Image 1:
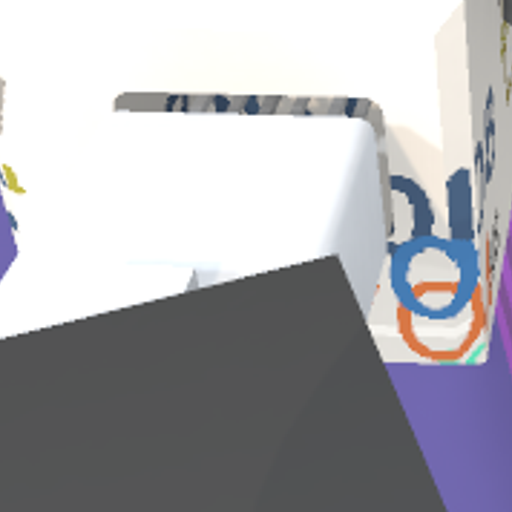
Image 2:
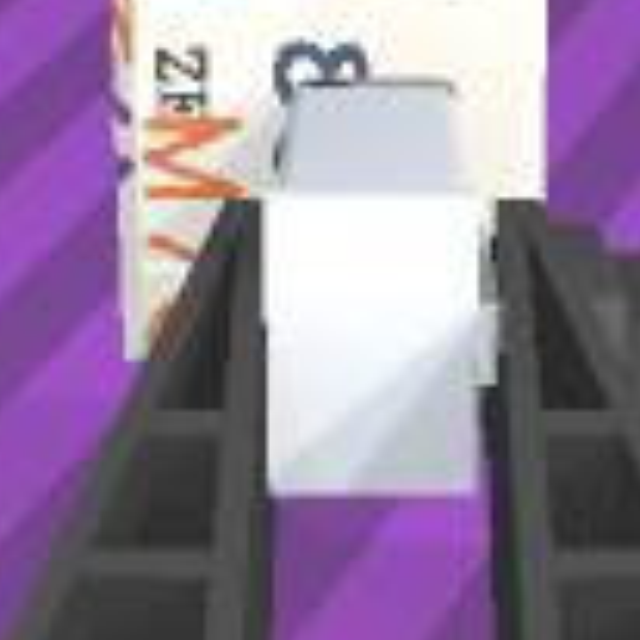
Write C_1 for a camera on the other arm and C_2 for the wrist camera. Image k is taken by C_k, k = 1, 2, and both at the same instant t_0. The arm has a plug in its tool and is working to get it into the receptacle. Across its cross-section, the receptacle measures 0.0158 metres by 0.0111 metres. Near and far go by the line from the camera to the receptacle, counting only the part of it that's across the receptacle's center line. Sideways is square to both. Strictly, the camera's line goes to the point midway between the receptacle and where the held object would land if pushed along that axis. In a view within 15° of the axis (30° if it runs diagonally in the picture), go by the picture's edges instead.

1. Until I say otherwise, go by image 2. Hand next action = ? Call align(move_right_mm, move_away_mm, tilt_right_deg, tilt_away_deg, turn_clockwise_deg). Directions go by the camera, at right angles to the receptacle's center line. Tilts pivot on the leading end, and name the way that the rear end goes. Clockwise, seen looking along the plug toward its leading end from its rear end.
align(0.0, 0.0, 0, 0, 0)
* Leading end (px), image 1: [250, 185]
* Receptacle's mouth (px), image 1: [257, 169]
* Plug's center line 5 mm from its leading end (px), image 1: [224, 244]
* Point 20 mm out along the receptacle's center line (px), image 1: [134, 451]
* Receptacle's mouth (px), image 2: [373, 192]
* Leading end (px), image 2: [373, 198]
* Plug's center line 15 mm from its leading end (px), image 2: [372, 265]
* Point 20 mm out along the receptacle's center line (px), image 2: [372, 285]
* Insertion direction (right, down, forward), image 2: [0.00, -0.29, 0.96]
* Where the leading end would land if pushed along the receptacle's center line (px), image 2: [373, 192]
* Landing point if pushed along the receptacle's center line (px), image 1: [257, 169]
